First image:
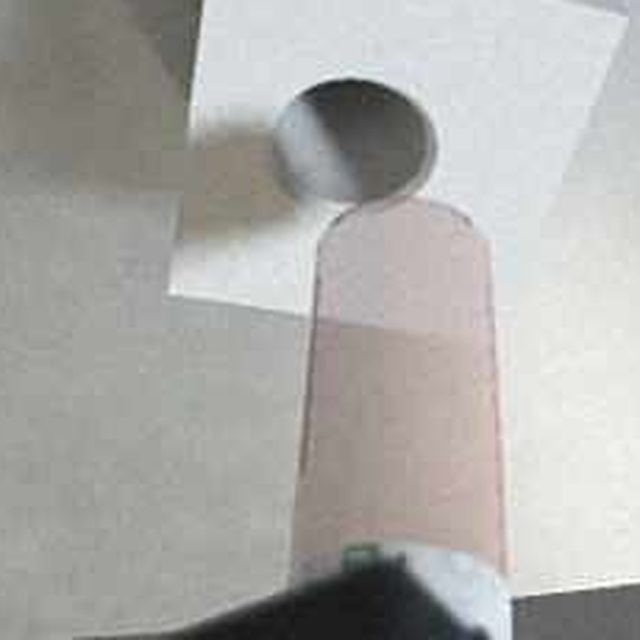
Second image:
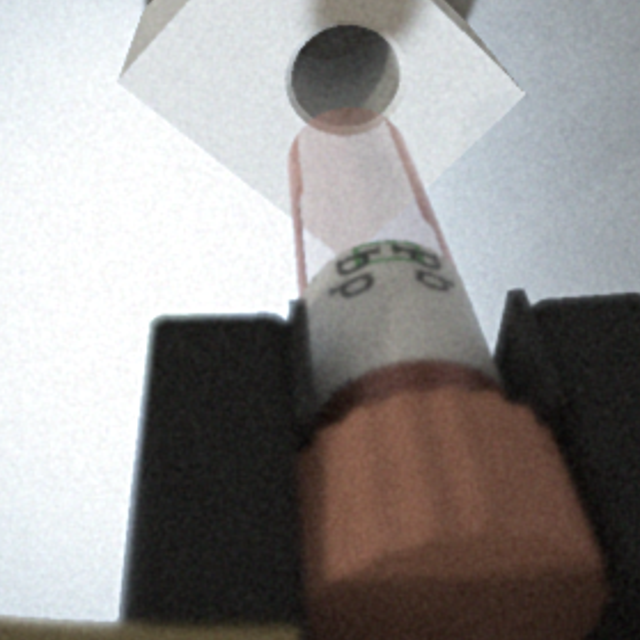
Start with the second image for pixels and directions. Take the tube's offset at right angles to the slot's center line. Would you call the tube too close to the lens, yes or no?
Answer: No
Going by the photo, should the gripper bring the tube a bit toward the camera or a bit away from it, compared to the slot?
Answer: A bit toward the camera, 4.5 mm.
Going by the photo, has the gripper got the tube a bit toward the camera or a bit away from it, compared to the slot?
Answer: A bit away from the camera, 4.5 mm.
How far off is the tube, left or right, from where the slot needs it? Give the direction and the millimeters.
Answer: 3.6 mm left
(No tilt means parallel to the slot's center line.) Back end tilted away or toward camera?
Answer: toward
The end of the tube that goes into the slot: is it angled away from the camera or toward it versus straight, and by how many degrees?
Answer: Away from the camera, 3°
